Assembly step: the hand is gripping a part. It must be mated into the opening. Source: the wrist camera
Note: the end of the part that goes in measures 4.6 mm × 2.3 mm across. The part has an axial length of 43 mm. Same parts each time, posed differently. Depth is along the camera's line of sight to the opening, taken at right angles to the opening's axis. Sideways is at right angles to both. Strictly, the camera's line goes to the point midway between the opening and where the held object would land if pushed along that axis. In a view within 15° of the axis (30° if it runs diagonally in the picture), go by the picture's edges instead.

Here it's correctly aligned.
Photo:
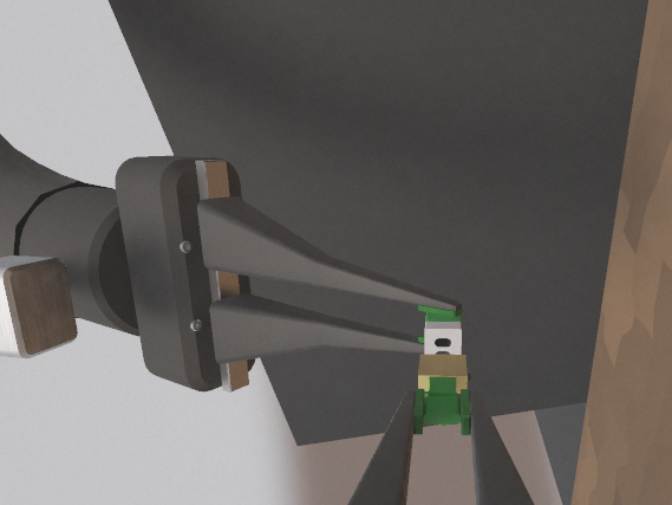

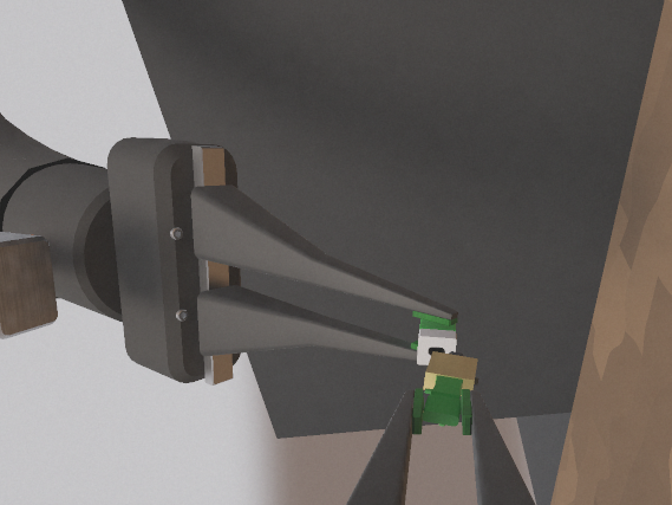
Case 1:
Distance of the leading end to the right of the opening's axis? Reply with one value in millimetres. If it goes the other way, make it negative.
6

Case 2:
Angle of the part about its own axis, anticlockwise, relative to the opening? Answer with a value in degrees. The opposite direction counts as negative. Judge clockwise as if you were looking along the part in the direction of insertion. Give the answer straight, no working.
-3

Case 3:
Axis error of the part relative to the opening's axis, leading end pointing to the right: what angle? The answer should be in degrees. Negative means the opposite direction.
6

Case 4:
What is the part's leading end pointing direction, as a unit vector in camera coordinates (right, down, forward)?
[0.11, -0.33, 0.94]

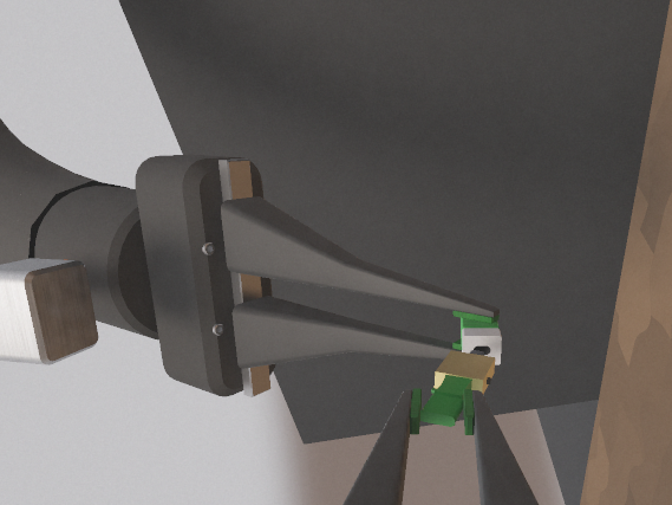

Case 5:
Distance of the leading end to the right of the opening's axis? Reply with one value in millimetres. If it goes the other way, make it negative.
-1

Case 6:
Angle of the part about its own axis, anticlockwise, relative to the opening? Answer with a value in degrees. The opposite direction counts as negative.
-3

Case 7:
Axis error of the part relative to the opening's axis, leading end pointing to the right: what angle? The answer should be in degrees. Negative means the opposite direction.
16

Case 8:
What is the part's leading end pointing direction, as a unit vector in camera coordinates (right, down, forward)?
[0.28, -0.34, 0.90]

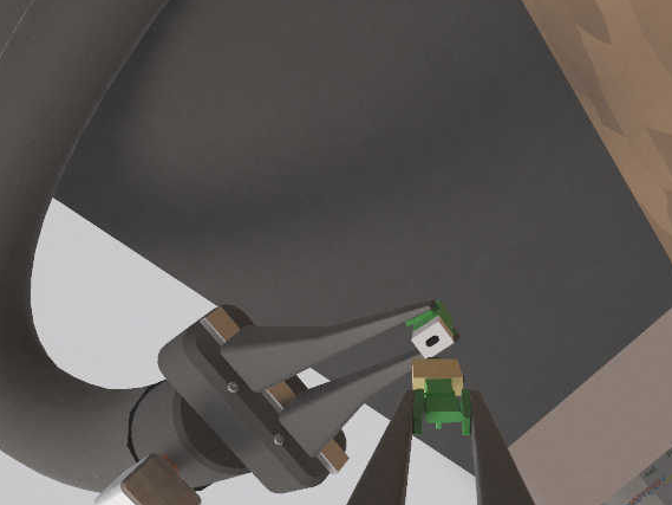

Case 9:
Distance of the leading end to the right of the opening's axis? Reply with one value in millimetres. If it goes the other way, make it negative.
1

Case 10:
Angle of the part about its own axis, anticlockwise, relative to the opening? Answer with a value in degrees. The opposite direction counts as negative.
-36

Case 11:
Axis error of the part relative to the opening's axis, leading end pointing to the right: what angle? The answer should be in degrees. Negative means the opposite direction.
-4

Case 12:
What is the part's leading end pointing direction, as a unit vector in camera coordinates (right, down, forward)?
[-0.07, -0.28, 0.96]

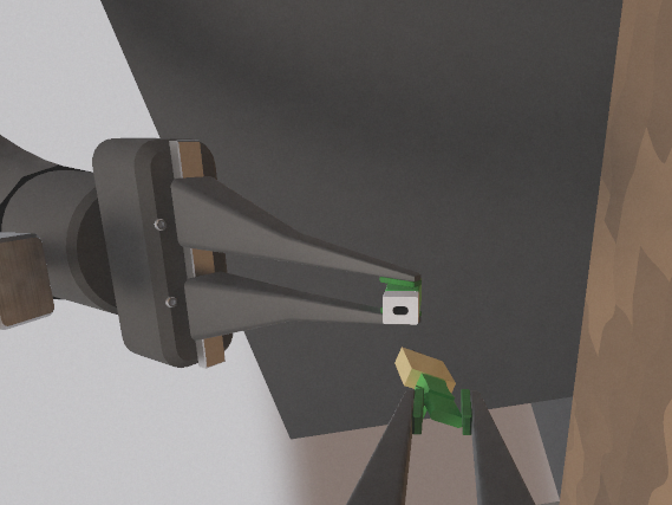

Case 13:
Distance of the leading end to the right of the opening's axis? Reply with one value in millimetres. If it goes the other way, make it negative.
7

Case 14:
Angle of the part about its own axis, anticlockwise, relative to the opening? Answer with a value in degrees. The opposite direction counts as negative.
-24

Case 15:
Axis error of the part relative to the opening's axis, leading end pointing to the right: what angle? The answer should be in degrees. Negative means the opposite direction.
-13

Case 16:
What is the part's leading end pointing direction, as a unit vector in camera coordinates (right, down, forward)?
[-0.22, -0.34, 0.92]

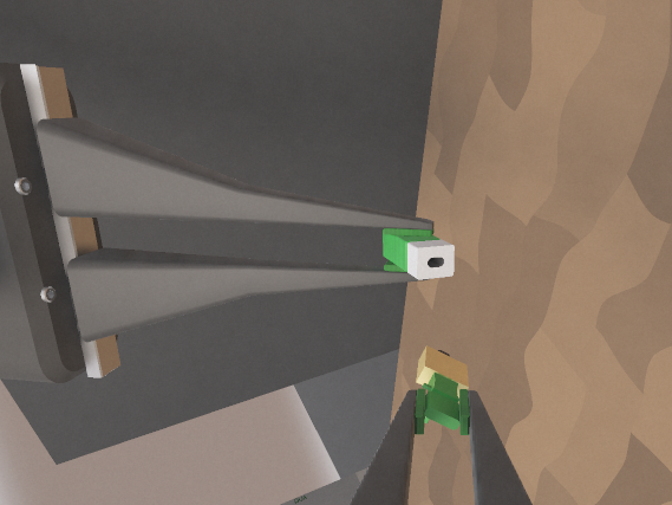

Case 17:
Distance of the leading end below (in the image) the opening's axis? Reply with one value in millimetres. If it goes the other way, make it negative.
21

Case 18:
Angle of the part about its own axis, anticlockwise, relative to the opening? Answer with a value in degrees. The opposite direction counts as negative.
-27

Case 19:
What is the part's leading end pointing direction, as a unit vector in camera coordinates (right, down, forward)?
[0.01, -0.33, 0.94]
